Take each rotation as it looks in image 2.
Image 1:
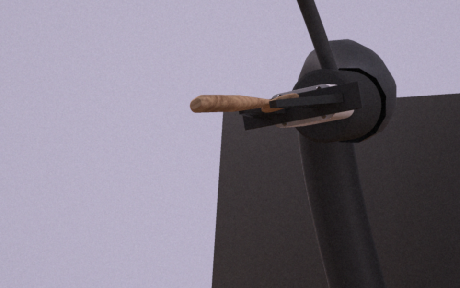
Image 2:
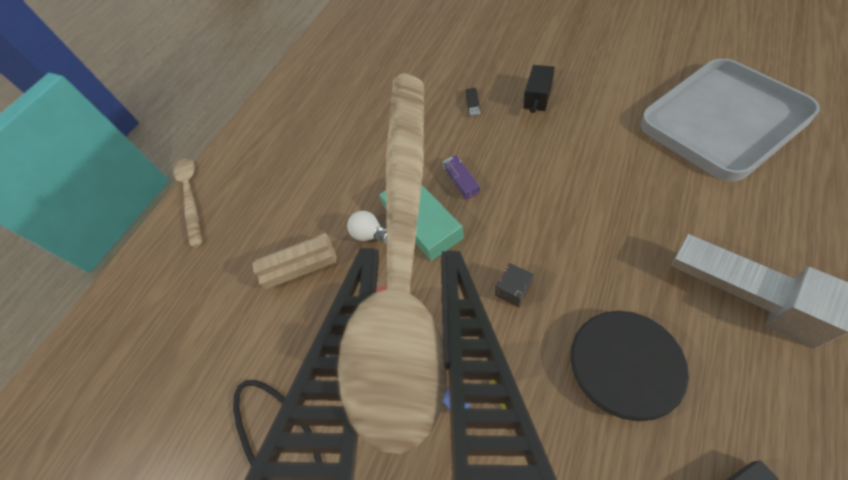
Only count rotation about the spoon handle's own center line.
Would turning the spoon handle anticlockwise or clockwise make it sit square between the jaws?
anticlockwise
